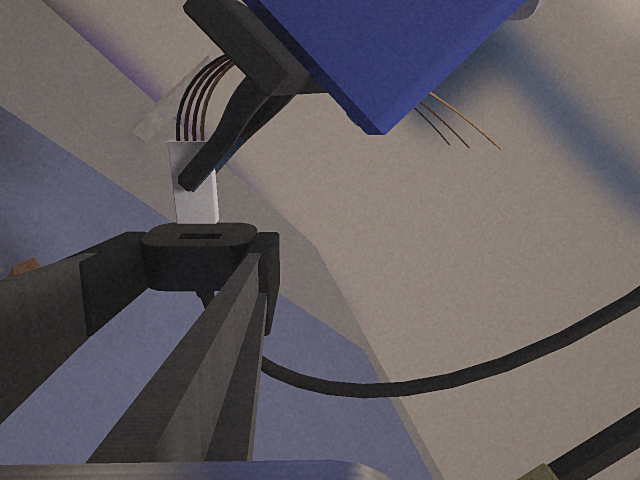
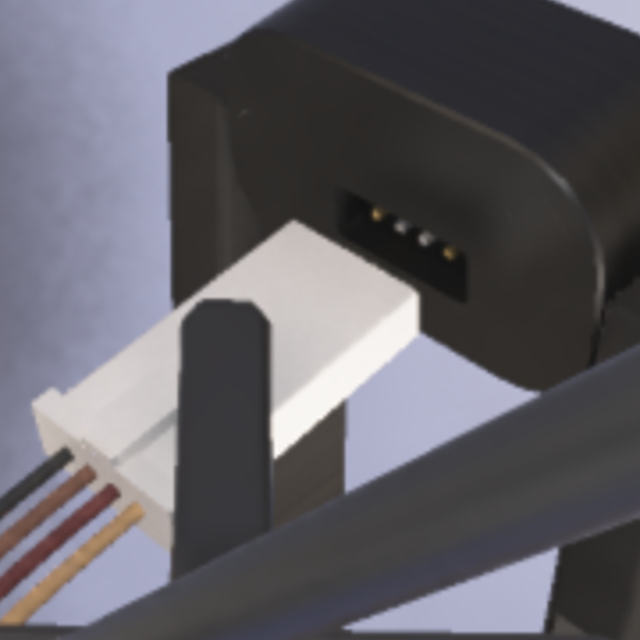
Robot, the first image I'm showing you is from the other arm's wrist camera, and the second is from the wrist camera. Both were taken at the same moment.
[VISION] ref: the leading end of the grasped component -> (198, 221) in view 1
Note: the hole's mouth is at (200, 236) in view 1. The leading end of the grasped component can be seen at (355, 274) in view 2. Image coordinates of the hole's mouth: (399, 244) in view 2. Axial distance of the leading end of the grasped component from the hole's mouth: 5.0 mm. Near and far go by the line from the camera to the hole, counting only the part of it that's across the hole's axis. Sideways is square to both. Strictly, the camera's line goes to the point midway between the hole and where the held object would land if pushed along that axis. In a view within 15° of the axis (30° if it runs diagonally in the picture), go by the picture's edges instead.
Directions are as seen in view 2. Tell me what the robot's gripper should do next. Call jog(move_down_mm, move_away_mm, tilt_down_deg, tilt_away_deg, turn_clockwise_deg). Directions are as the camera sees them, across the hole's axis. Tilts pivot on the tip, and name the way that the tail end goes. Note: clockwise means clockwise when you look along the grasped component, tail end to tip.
jog(0.3, 0.0, 0, 0, 0)
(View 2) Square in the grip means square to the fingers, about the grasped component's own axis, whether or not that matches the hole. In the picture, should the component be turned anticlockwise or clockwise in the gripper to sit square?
clockwise
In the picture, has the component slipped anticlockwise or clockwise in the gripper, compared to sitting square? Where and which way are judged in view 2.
anticlockwise
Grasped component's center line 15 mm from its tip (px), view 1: (194, 177)
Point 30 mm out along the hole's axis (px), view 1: (192, 146)
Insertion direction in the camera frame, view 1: [-0.02, 0.94, 0.35]
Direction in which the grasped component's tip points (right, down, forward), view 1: [-0.01, 0.94, 0.35]
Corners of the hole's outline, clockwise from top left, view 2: (333, 182), (468, 254), (467, 307), (337, 234)
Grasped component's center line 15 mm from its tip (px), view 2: (220, 385)
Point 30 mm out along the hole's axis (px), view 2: (124, 471)
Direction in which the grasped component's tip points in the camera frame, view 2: [0.71, -0.52, 0.48]
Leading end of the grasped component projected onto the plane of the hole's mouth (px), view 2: (397, 240)
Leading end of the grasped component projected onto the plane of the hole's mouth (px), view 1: (199, 236)
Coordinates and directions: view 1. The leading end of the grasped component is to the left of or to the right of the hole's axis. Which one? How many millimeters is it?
Left, 0.2 mm
